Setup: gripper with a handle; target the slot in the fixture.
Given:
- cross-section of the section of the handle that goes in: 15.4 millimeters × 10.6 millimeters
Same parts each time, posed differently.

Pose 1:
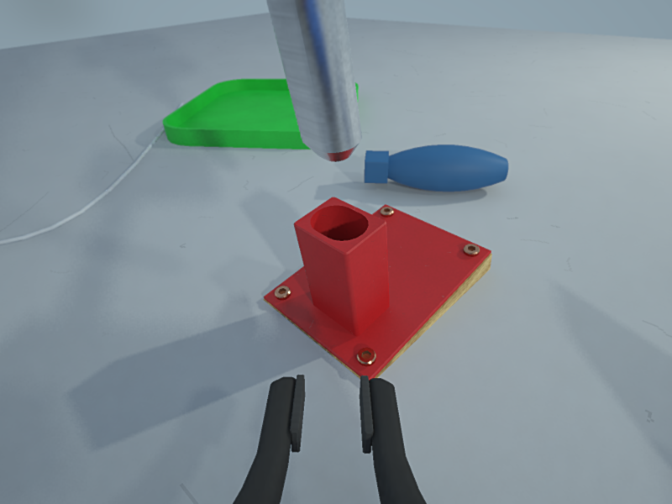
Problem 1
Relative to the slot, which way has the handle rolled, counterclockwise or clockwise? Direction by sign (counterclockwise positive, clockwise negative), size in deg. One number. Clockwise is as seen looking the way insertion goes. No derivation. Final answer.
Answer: -3
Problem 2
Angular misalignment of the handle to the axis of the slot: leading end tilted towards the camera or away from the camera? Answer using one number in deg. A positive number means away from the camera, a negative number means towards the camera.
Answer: 3
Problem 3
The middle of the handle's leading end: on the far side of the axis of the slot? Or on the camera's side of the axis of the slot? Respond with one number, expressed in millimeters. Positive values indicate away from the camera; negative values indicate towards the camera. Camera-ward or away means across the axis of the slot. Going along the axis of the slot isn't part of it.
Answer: -5
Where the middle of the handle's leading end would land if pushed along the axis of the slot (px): (344, 233)

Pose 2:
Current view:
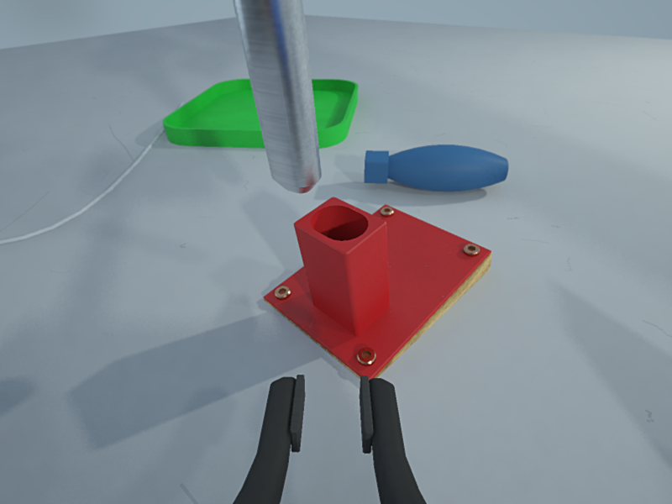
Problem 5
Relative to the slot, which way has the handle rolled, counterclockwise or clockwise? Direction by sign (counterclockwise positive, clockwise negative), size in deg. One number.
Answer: 16
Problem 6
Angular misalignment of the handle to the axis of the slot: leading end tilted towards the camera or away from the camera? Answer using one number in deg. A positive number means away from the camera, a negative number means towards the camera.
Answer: 3
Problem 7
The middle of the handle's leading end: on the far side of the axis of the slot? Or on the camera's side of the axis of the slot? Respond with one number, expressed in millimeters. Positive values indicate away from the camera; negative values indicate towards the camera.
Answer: 11
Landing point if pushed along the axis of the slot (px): (302, 205)

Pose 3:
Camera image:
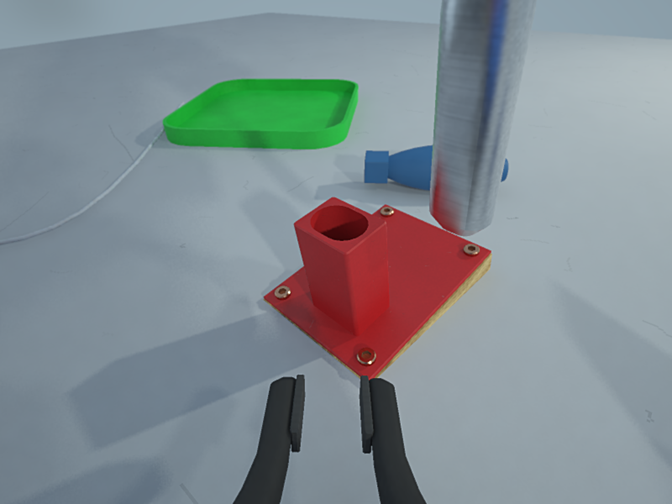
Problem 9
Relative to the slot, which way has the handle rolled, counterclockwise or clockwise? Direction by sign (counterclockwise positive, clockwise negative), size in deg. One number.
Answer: 2
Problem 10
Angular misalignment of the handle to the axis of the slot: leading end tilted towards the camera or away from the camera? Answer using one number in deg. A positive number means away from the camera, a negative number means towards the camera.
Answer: 0
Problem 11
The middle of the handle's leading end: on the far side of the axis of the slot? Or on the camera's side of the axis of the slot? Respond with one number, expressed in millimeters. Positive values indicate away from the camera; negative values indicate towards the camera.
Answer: -9
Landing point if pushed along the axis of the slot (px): (456, 240)

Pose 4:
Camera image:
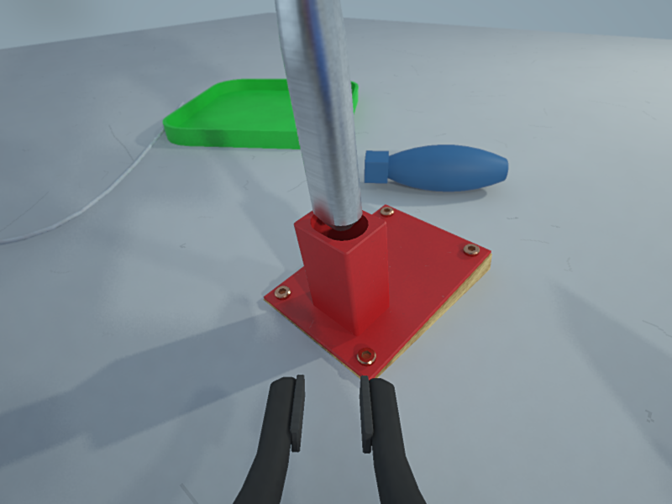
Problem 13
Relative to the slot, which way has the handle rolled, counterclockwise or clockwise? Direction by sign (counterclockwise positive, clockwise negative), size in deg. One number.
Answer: 0
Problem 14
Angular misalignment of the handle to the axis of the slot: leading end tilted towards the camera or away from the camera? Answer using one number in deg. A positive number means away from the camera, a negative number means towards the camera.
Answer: 0
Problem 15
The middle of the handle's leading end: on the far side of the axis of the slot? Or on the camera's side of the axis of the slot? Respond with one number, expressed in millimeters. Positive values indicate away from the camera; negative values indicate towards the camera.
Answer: 0
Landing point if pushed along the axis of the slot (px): (338, 222)

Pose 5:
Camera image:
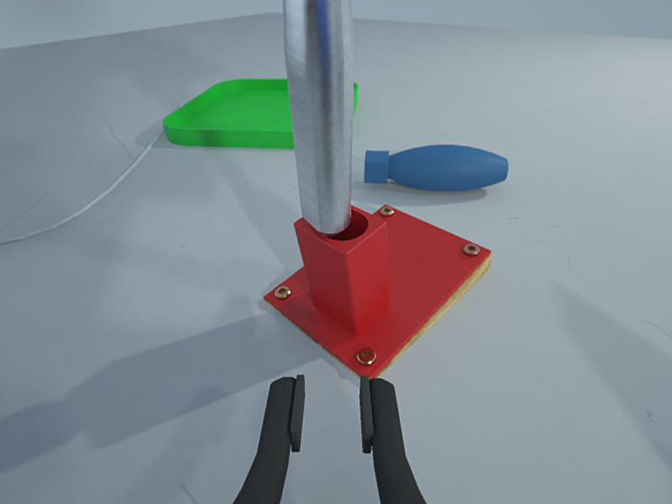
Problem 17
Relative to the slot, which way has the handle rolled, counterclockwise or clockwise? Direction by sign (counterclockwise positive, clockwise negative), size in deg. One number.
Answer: -7
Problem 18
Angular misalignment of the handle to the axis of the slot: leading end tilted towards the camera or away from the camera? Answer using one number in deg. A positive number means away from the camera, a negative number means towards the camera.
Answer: 6
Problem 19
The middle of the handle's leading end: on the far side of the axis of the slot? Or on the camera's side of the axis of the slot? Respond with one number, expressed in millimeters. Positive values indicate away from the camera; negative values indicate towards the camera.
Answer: -2
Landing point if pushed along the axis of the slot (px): (326, 227)

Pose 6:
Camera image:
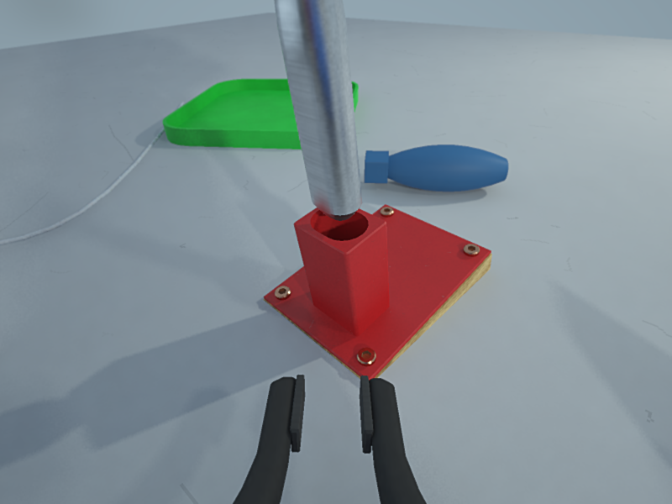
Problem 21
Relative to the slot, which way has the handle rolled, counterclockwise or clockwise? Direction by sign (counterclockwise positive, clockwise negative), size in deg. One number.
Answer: 0
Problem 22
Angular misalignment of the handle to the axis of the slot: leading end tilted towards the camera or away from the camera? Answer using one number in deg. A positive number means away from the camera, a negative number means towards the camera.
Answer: 0
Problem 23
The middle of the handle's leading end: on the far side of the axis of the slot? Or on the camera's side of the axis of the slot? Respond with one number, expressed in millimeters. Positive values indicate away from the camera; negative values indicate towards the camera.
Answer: 0
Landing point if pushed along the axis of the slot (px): (339, 221)

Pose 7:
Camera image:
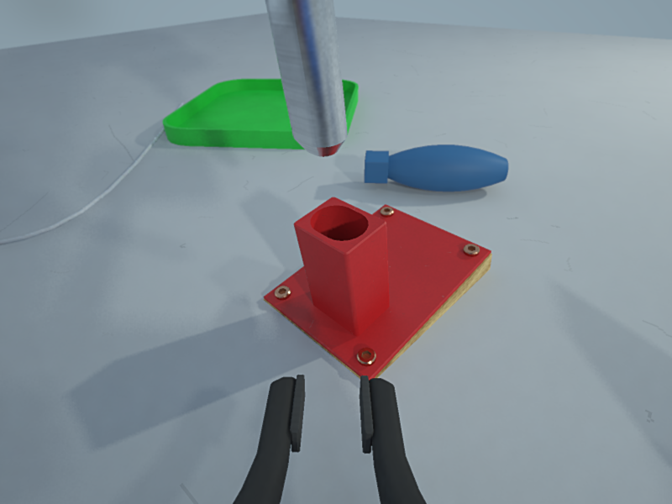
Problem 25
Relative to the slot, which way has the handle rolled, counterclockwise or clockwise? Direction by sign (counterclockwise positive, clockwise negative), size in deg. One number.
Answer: 0
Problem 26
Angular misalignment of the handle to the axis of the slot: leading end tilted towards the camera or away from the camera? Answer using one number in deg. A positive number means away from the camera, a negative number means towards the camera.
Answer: 0
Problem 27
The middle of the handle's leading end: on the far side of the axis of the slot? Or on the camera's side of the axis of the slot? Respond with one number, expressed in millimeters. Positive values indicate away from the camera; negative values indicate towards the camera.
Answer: 5
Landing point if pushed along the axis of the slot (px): (332, 213)

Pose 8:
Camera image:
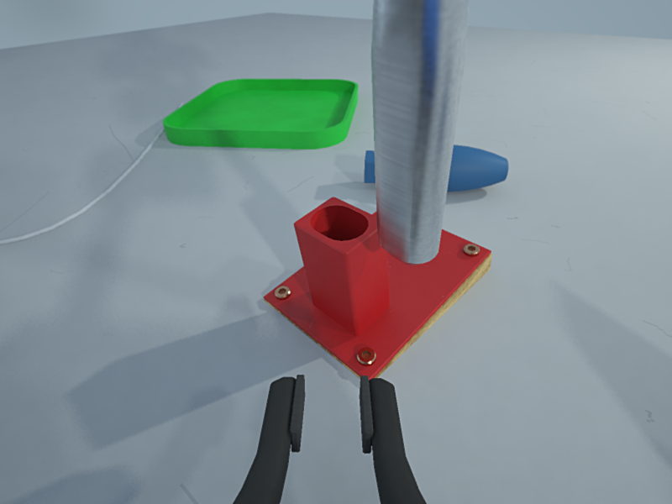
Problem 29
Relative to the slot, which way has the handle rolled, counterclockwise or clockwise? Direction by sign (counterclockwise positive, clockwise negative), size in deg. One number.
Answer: 0
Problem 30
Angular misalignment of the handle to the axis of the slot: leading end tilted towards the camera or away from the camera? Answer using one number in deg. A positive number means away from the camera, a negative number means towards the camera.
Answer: 5
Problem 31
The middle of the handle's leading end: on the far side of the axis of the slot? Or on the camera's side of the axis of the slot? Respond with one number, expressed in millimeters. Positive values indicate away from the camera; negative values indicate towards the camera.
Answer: -17
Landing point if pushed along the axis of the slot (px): (406, 258)
